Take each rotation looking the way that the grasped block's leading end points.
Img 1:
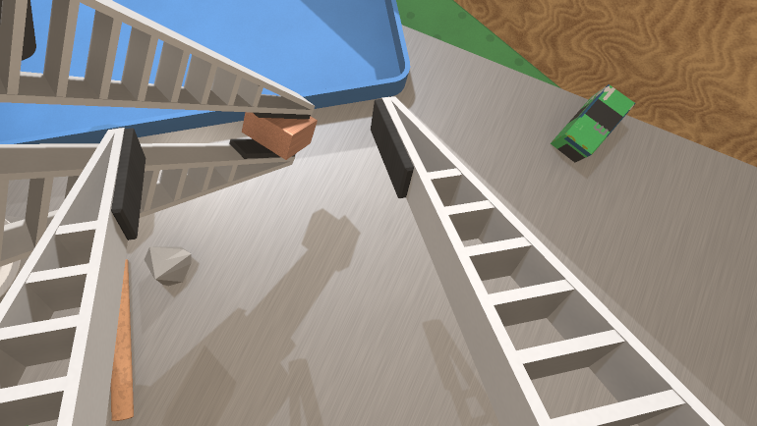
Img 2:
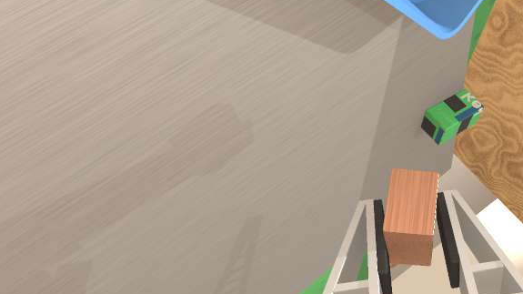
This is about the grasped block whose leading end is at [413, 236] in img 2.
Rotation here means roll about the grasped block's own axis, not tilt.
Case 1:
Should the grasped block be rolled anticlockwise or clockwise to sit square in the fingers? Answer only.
Anticlockwise
